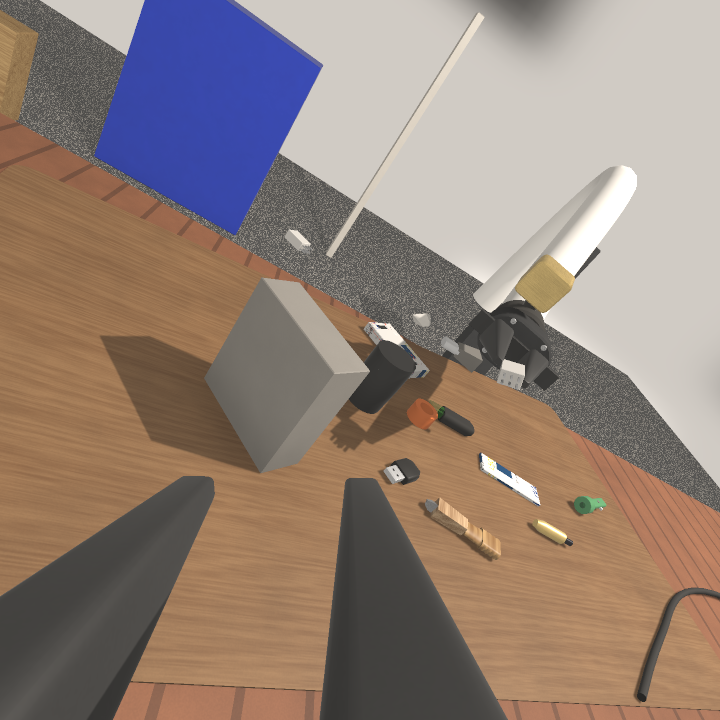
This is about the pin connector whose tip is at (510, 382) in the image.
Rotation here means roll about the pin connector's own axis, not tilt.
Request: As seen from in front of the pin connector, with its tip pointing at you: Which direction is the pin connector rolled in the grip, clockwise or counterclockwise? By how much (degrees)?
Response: counterclockwise, 26°
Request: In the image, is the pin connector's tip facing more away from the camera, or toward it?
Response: toward
